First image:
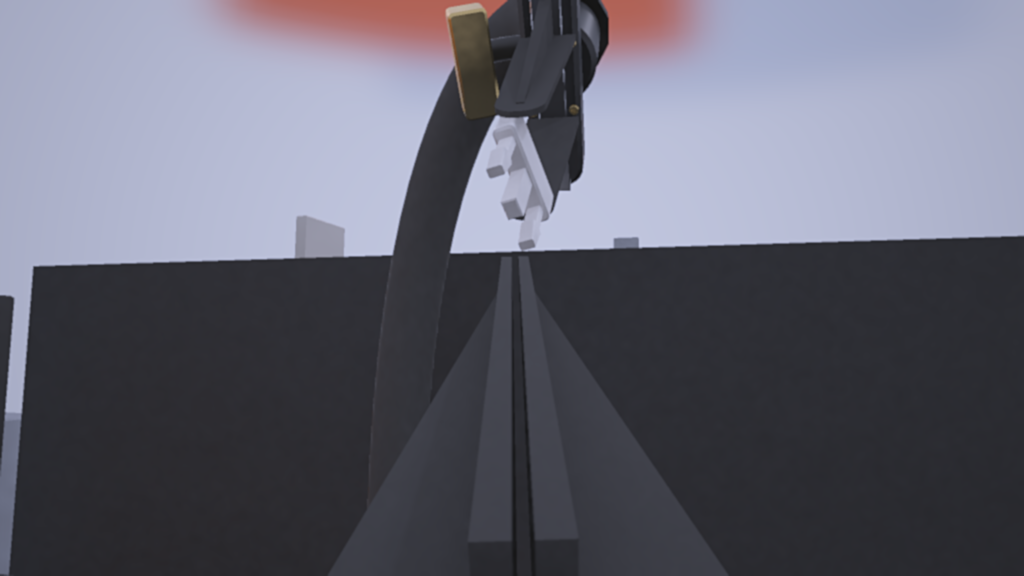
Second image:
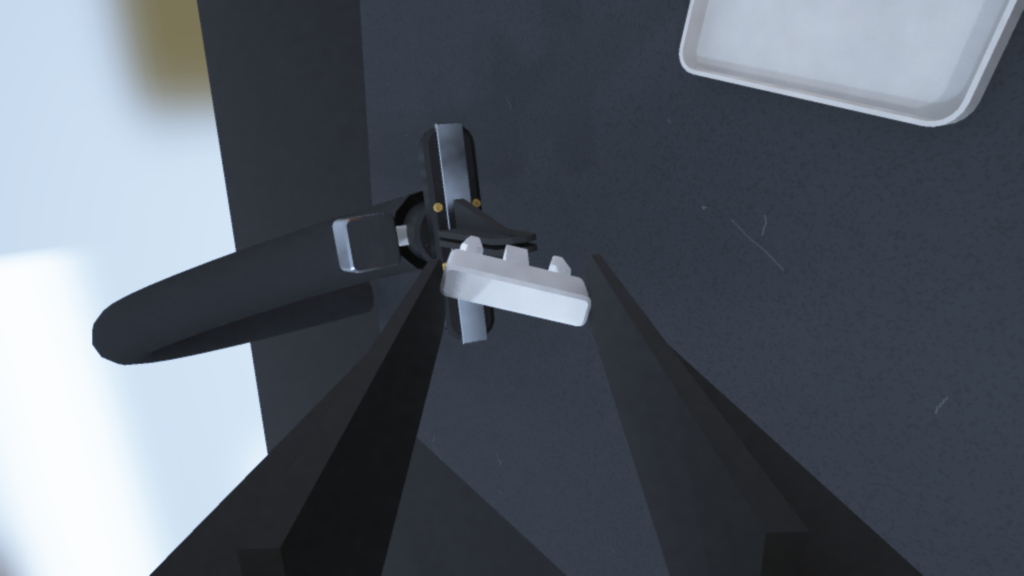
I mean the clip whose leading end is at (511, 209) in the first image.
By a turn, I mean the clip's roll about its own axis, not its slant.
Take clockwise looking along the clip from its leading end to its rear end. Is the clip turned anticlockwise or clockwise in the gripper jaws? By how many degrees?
anticlockwise, 15.5°

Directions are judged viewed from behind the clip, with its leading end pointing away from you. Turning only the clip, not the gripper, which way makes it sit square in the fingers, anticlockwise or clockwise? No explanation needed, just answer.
anticlockwise

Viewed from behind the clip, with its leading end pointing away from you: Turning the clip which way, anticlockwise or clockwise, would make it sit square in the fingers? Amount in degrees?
anticlockwise, 15.5°

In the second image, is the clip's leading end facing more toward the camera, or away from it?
away

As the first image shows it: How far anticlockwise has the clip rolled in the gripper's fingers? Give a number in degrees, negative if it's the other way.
15.5
